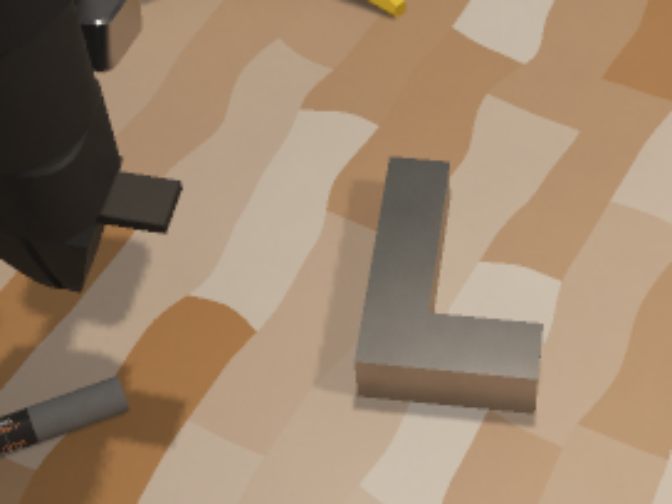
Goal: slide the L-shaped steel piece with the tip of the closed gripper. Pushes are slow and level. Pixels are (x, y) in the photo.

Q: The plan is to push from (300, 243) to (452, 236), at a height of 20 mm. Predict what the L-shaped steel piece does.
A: It slides, and turns clockwise by about 35° (seen from above).
